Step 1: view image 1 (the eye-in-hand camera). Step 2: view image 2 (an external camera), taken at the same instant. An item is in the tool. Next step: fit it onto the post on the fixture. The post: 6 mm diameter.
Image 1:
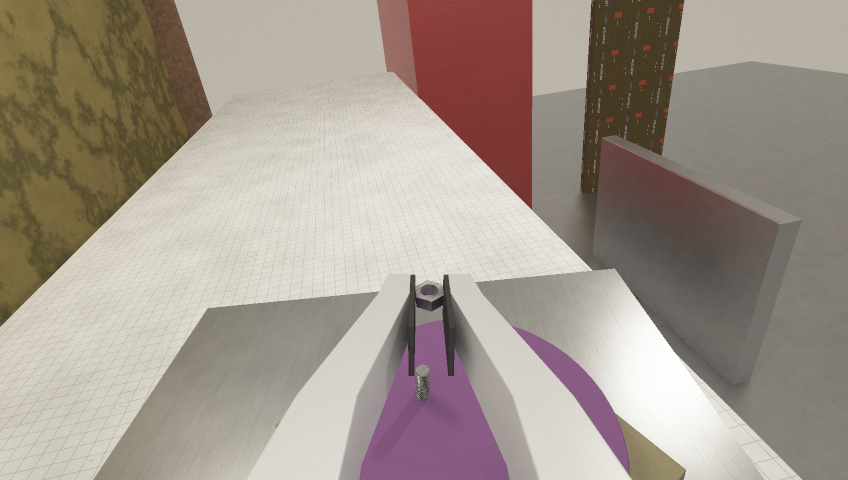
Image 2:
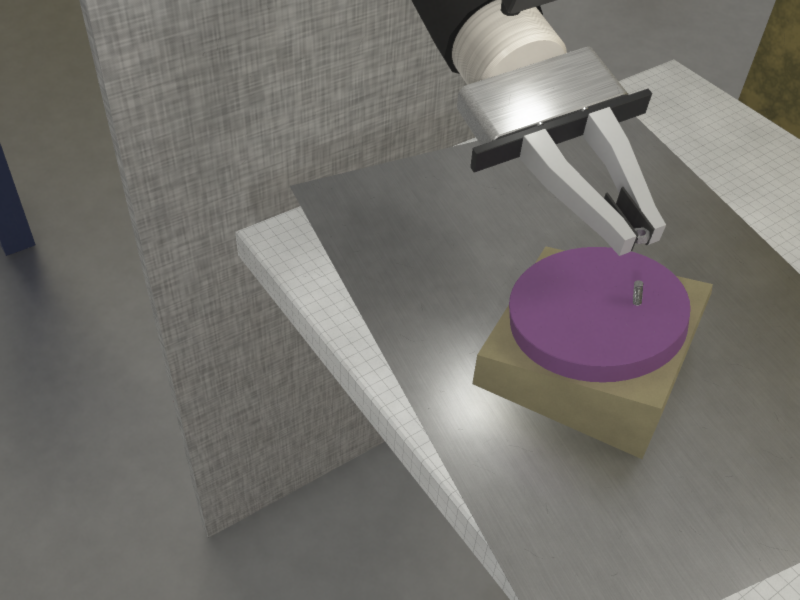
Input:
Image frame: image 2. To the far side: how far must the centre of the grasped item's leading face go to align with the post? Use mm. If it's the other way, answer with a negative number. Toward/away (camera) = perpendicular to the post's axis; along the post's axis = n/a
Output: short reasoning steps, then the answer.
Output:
Image 2: leading end at [640, 239], post at [638, 283]
Image 1: leading end at [429, 301], post at [422, 370]
Let g be the gap along the axis, d the offset away from image 2's camera, and s the offset to the right in image 2
s ≈ -1.2 mm
In image 2 it looks 27.1 mm out along the axis: 0.76 g + 0.65 d = 27.1
In image 1 it looks 23.7 mm out along the axis: 0.6 g - 0.64 d + 0.48 s = 23.7
Solving: g = 37.8 mm, d = -2.5 mm
=> 2.5
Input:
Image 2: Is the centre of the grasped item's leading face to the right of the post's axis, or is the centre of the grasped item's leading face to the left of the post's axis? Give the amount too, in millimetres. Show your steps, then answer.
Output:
Leading end at [640, 239], post at [638, 283]
Gap along the axis ≈ 37.8 mm
Pushed straight on, it lands at [636, 285]
Its miss has a component of 1.9 px left
Scale that way ≈ 1.6 px/mm
Offset = 1.9 / 1.6 = 1.2 mm
=> Left, 1.2 mm
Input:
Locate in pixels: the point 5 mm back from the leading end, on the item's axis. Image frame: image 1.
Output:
[429, 290]
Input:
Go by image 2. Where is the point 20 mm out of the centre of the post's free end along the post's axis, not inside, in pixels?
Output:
[640, 259]
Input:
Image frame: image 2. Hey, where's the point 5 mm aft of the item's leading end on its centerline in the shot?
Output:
[640, 232]
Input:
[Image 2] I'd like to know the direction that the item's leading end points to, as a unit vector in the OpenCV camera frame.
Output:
[0.12, 0.74, 0.66]
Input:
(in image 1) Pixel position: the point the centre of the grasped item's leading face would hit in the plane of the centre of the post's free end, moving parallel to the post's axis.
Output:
[428, 367]
